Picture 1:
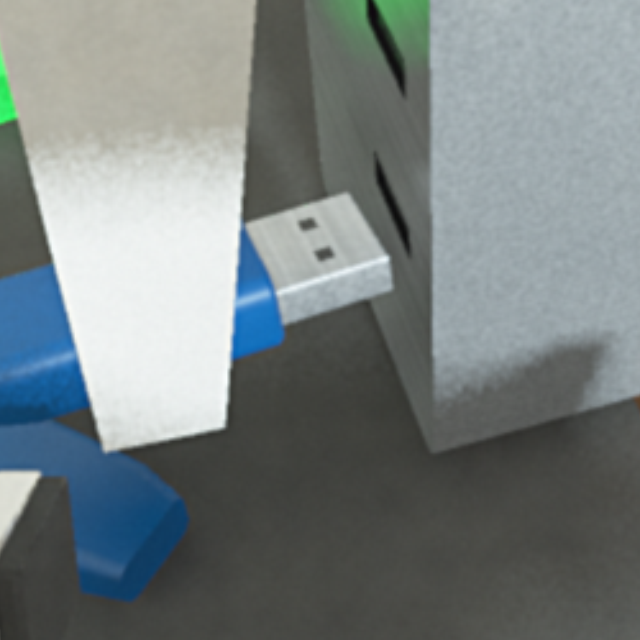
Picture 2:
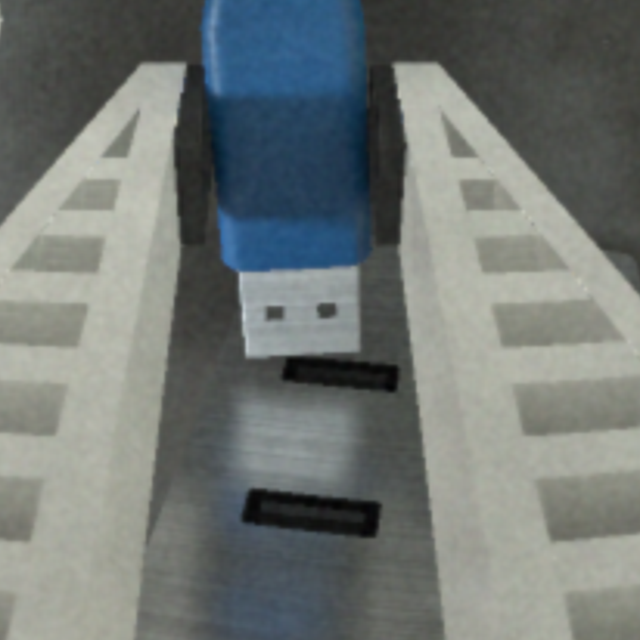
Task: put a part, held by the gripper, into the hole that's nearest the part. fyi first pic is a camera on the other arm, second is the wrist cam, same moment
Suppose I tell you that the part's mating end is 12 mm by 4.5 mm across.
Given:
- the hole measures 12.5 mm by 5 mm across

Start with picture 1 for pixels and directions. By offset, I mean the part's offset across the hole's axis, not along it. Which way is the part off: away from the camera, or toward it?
toward

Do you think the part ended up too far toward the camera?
Yes

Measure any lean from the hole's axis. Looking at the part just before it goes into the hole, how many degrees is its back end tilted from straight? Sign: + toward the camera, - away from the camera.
+3°

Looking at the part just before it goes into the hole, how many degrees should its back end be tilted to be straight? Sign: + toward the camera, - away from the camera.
-3°

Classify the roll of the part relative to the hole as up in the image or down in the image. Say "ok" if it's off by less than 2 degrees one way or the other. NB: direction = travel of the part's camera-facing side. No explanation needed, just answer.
up

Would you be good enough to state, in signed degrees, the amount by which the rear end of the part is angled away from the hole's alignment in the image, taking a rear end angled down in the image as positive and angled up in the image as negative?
+3°

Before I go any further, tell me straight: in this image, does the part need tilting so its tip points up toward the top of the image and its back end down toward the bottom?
No

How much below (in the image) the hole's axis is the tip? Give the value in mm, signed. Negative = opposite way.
3.0
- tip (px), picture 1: (370, 239)
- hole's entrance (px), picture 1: (392, 204)
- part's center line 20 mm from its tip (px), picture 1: (183, 298)
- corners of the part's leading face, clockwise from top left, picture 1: (348, 190), (389, 256), (393, 290), (353, 224)
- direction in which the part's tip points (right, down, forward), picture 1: [0.93, -0.31, 0.22]
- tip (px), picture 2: (303, 343)
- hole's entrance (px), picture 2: (340, 373)
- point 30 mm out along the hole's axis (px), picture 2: (353, 123)
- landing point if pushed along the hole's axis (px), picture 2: (302, 370)
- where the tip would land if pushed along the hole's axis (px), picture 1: (404, 231)
